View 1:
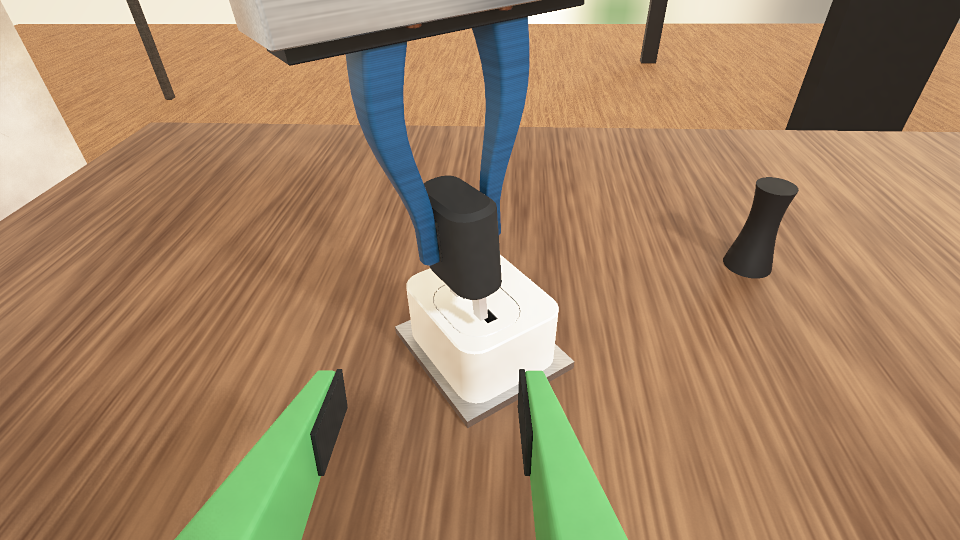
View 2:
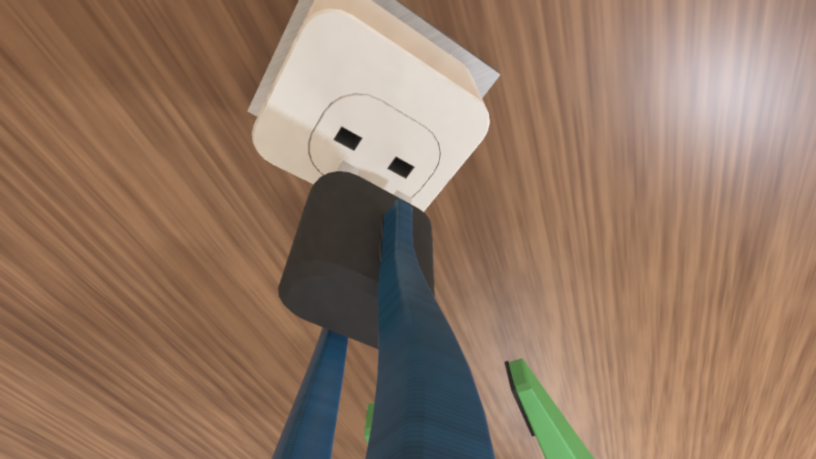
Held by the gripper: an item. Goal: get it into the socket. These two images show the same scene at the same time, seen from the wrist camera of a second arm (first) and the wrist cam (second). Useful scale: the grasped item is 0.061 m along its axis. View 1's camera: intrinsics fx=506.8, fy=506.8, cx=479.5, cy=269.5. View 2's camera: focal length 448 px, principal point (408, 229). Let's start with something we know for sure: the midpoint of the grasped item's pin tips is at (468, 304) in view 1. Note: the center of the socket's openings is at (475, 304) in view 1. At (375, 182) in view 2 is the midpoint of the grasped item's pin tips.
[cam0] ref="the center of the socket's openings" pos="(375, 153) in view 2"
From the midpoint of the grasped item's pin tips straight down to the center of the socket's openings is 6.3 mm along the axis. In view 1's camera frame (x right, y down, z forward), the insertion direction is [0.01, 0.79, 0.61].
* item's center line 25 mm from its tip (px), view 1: (463, 263)
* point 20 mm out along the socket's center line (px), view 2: (374, 184)
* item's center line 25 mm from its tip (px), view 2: (369, 226)
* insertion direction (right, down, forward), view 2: [-0.05, -0.62, 0.78]
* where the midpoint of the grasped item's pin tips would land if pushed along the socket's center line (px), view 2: (375, 173)
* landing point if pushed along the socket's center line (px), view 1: (468, 314)
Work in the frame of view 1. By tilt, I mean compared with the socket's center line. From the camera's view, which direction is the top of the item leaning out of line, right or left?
Left
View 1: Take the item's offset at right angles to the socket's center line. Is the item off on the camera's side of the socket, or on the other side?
the camera's side
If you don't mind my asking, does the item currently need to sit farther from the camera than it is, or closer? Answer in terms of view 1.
farther
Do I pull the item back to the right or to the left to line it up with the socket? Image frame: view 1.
right
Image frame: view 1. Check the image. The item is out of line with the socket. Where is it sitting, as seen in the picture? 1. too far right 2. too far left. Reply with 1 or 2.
2
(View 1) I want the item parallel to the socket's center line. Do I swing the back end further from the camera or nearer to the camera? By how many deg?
nearer, 1°
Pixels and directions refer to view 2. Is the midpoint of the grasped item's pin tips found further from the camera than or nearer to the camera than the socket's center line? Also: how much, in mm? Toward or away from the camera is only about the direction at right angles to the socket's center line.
further, 8.2 mm
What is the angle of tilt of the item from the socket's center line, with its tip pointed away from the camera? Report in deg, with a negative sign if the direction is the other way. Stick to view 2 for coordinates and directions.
-1
